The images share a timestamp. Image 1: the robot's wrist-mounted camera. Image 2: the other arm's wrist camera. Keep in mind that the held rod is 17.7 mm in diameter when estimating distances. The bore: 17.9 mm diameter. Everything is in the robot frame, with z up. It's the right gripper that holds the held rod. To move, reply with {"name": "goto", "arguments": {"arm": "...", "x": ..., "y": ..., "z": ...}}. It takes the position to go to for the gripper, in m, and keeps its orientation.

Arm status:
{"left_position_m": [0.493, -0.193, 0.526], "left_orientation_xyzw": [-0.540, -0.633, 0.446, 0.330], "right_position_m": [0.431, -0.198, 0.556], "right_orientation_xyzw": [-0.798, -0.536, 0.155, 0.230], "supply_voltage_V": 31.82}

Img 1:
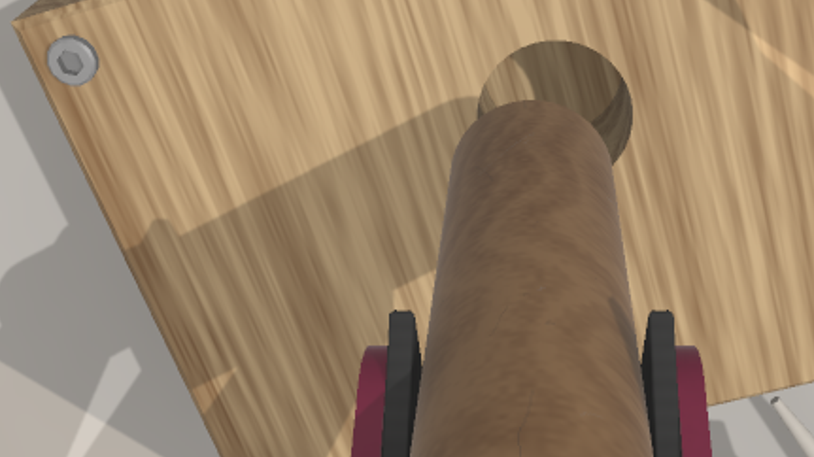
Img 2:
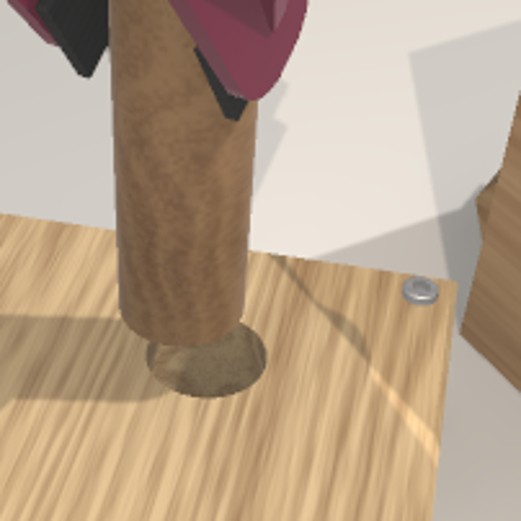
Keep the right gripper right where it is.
{"name": "goto", "arguments": {"arm": "right", "x": 0.431, "y": -0.198, "z": 0.556}}
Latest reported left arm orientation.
[-0.540, -0.633, 0.446, 0.330]
